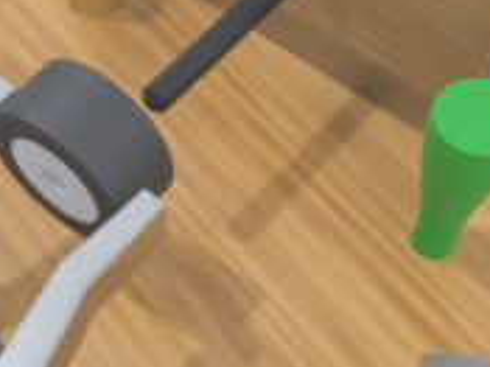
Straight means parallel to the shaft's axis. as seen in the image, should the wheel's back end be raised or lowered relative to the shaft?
it should be raised.

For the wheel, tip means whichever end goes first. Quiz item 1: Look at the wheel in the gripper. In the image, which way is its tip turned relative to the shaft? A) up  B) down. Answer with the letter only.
A

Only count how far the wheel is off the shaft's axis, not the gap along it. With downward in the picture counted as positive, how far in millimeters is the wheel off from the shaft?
-2.8 mm

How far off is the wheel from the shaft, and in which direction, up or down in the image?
2.8 mm up

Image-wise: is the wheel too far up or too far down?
Too far up

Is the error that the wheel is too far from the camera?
Yes
